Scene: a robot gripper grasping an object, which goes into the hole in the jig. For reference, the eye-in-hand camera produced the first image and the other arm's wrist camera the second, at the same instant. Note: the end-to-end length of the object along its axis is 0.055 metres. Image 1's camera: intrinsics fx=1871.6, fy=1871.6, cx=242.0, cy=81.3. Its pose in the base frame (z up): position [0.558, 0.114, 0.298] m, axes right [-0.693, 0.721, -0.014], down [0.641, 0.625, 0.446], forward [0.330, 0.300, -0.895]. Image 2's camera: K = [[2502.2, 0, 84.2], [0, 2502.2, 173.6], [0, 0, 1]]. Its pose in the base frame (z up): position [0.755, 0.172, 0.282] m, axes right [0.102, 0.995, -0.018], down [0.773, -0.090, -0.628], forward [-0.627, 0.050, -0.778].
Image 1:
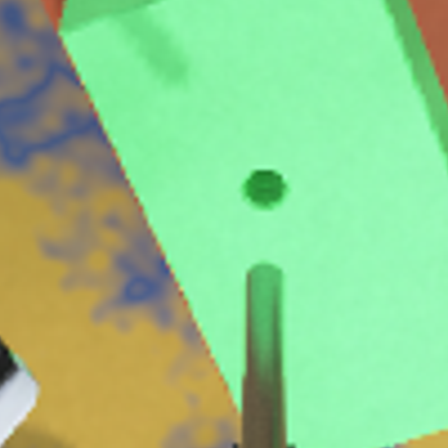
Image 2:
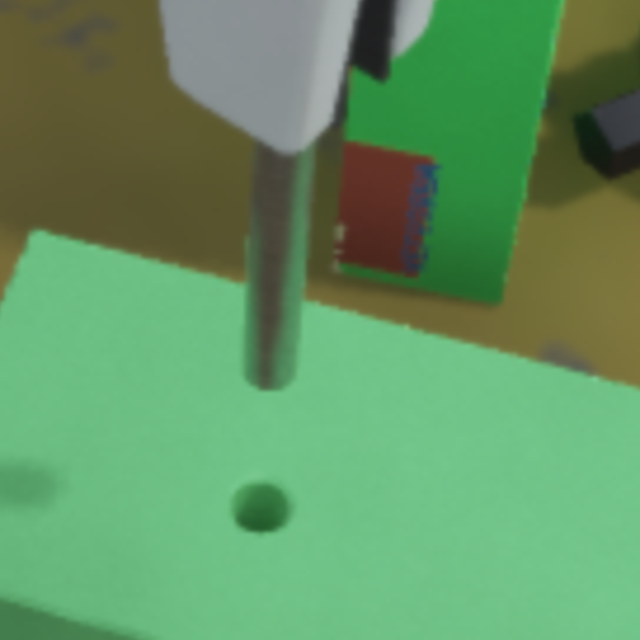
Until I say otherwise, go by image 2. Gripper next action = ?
It's lined up and straight, so slide it straight in.
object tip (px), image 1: [264, 278]
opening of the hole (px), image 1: [265, 189]
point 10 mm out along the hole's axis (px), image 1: [265, 230]
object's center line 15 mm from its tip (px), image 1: [264, 353]
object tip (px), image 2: [269, 368]
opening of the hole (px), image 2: [259, 504]
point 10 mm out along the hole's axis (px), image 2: [264, 441]
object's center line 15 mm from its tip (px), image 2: [277, 255]
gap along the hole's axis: 20.9 mm
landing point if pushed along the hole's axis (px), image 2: [259, 504]
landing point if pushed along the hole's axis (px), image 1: [265, 189]
